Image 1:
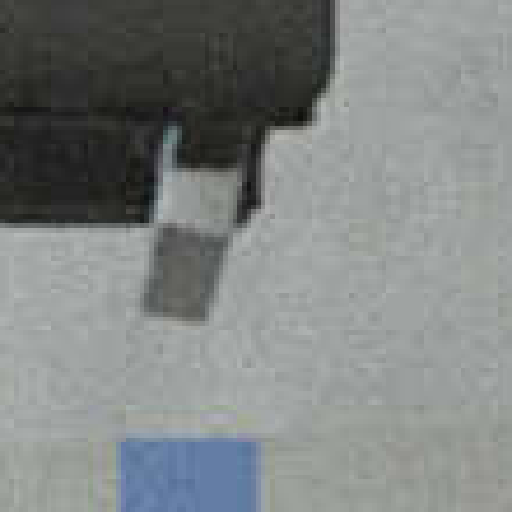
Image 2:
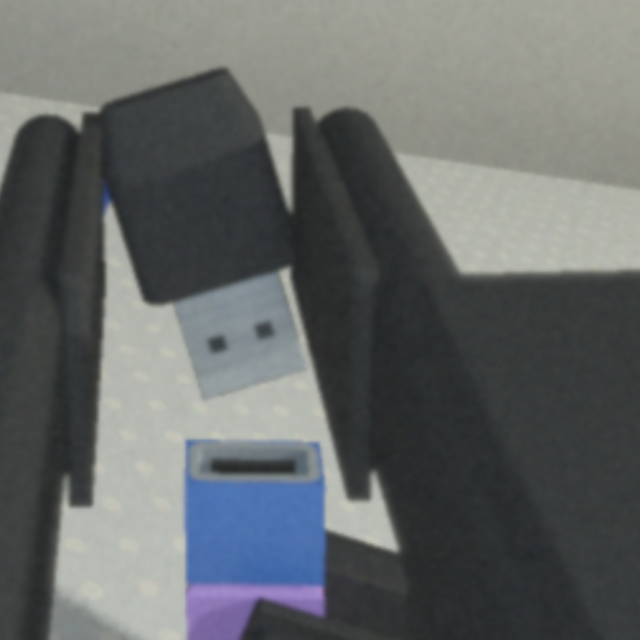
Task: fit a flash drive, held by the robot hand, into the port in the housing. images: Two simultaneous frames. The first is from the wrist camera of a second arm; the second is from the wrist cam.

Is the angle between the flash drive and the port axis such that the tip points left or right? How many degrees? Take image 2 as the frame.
17 degrees right
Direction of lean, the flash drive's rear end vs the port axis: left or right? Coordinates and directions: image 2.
left
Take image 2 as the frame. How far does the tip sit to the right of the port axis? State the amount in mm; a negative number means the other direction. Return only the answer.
+0.1
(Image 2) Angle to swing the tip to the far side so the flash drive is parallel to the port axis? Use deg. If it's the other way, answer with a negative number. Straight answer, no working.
+8
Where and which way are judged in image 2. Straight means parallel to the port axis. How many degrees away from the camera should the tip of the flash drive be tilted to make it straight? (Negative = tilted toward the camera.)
8°
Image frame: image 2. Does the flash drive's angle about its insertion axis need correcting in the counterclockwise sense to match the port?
No.
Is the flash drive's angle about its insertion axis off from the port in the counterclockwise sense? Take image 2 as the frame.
Yes.
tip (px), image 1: (183, 277)
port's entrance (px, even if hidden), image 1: (184, 451)
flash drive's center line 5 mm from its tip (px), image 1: (193, 206)
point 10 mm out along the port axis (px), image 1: (183, 287)
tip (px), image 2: (254, 378)
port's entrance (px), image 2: (253, 461)
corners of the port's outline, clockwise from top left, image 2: (199, 447), (307, 449), (310, 476), (198, 474)
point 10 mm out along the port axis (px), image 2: (253, 382)
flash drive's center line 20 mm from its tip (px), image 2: (201, 207)
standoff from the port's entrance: 10.6 mm
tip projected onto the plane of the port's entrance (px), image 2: (254, 461)
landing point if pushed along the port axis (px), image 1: (183, 451)
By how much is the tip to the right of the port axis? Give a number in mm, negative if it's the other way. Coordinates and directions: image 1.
0.0
